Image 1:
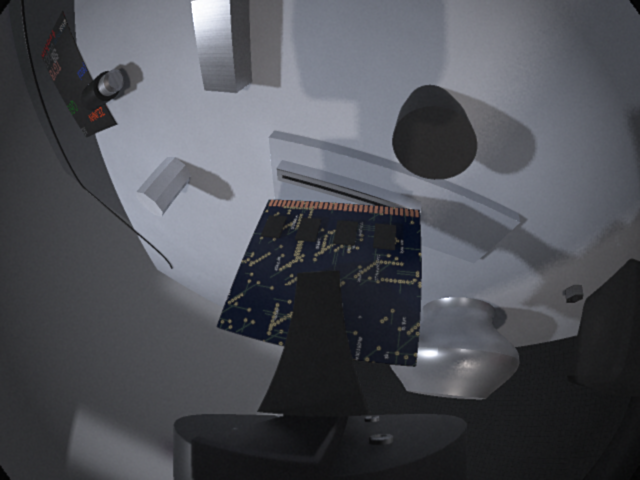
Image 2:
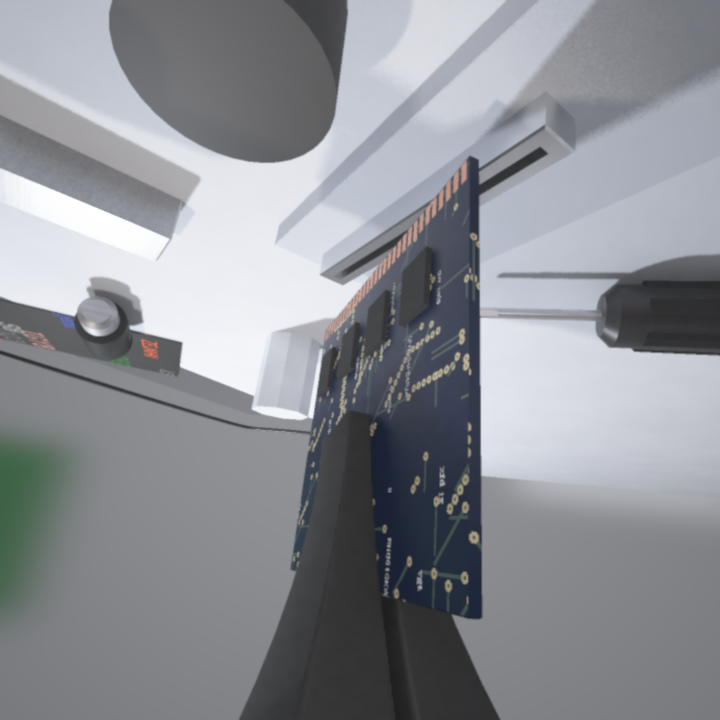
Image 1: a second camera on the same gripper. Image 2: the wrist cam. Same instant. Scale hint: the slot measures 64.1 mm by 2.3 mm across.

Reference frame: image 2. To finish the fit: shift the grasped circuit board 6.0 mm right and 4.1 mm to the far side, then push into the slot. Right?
No. Swing the grasped circuit board's tail end 5.8° to the far side, pivoting on its leading end. Twist it 12.7° clockwise, as seen from its tail end. Then make that move, and push it straight in.
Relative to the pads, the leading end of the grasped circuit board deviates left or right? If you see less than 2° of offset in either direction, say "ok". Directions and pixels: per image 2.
ok
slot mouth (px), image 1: x=346, y=194
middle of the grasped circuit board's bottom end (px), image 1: x=340, y=204
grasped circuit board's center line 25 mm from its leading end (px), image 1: x=329, y=256
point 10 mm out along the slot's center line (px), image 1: x=340, y=210
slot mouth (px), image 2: x=413, y=230
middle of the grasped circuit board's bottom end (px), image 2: x=379, y=269
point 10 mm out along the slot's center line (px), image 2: x=409, y=270
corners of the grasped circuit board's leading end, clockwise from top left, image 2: x=465, y=159, x=474, y=164, x=332, y=329, x=327, y=327
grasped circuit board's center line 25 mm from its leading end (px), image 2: x=368, y=384
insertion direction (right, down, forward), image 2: [0.13, -0.94, 0.30]
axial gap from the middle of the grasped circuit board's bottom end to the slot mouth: 12.7 mm
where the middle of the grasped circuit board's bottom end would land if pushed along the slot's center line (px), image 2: x=387, y=216
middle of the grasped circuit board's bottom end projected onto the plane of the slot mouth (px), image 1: x=348, y=183
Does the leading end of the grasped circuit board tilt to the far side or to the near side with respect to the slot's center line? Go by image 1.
far side
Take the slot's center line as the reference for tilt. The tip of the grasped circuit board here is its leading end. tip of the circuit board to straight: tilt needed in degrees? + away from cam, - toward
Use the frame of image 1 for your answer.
-2.2°
